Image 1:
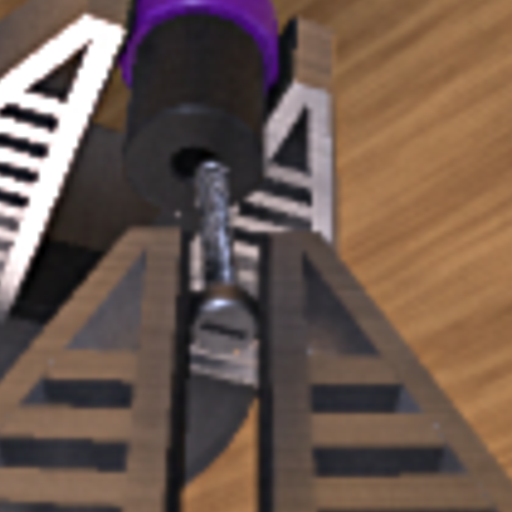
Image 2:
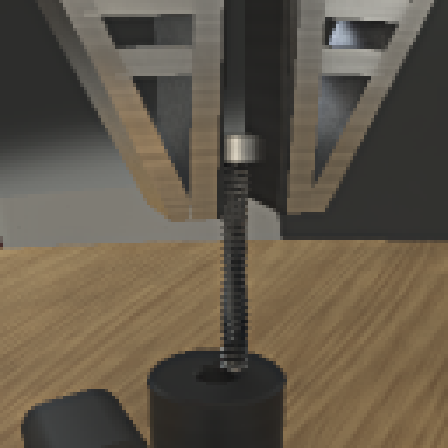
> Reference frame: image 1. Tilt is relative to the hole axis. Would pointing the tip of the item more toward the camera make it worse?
No

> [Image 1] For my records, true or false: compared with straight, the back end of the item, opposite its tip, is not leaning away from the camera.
True

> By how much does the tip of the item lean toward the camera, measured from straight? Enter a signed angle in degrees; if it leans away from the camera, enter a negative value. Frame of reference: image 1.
-11°

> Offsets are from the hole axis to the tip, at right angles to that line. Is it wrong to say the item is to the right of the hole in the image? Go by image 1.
No

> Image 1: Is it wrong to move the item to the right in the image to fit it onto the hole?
Yes

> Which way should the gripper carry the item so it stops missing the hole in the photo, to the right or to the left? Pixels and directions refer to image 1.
It should carry it to the left.

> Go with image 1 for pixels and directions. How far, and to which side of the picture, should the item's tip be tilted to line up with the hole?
3° to the right

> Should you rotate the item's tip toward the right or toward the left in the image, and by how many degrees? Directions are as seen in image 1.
Toward the right, 3°

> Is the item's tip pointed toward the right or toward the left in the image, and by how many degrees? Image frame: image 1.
Toward the left, 3°
